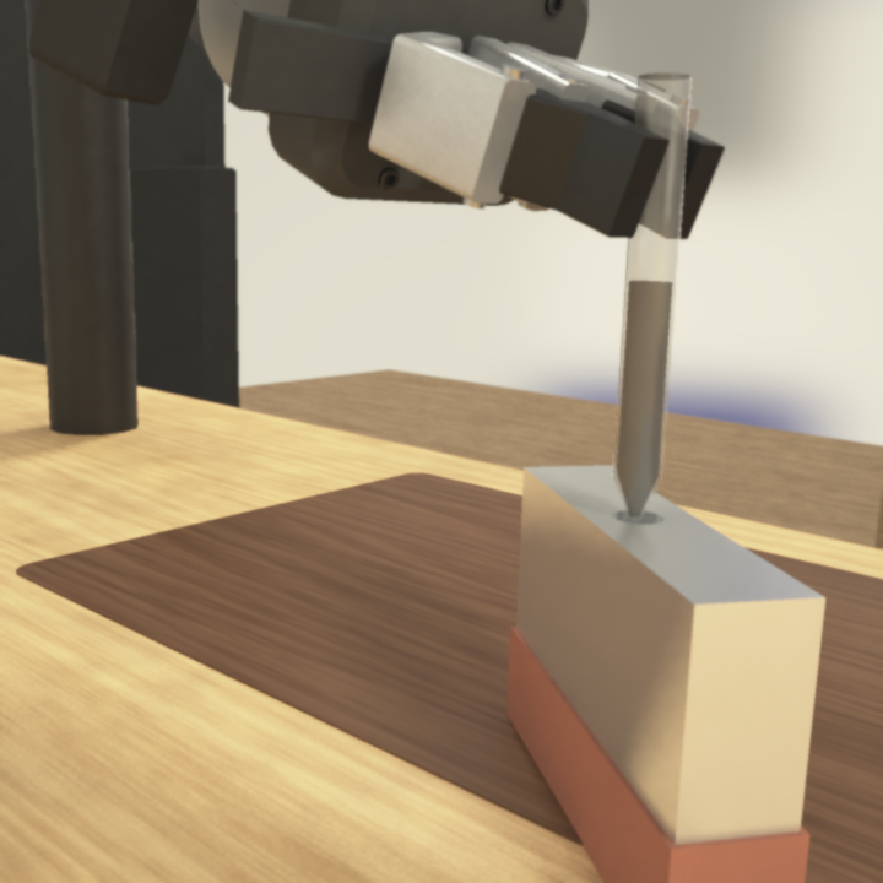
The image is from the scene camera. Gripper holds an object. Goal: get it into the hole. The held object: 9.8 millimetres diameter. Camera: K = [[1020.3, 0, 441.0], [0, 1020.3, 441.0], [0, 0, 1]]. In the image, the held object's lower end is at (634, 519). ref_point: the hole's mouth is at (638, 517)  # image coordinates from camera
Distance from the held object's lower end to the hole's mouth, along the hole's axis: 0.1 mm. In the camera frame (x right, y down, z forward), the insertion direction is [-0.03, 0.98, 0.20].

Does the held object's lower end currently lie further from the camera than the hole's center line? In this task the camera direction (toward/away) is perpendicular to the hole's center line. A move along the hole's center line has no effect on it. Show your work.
Tip at (634, 519), hole at (638, 517)
Gap along the axis ≈ 0.1 mm
Pushed straight in, it lands at (634, 520)
Its miss has a component of 3.5 px nearer to the camera
Scale that way ≈ 1.32 px/mm
Offset = 3.5 / 1.32 = 2.7 mm
Answer: No
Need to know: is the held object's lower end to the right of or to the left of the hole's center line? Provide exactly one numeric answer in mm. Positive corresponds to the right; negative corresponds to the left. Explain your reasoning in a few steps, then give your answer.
Tip at (634, 519), hole at (638, 517)
Gap along the axis ≈ 0.1 mm
Pushed straight in, it lands at (634, 520)
Its miss has a component of 3.6 px to the left
Scale that way ≈ 5.0 px/mm
Offset = 3.6 / 5.0 = 0.7 mm
Answer: -0.7
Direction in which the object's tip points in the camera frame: [-0.03, 0.98, 0.20]
